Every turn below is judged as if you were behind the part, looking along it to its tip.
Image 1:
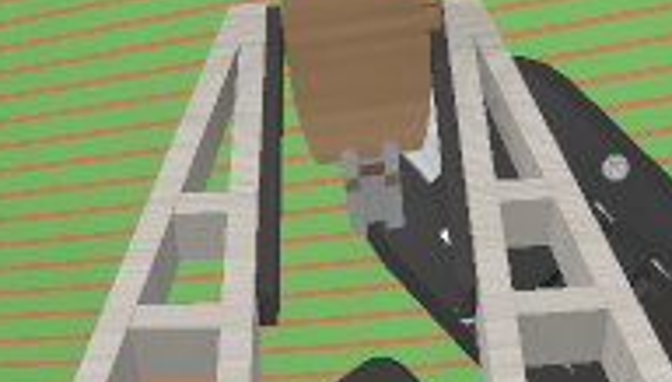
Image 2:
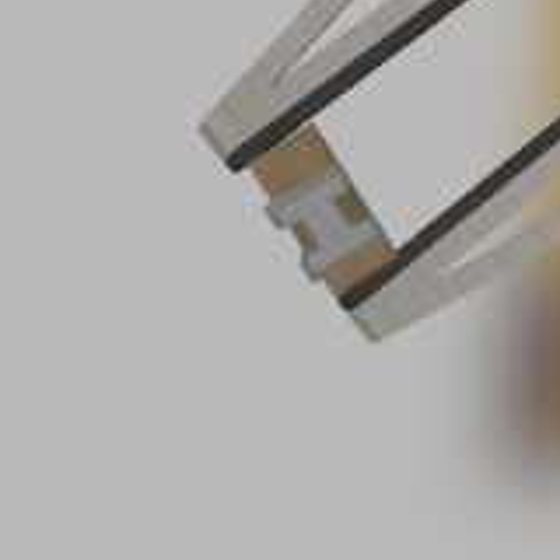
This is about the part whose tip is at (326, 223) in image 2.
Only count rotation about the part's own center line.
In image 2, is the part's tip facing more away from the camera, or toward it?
Toward
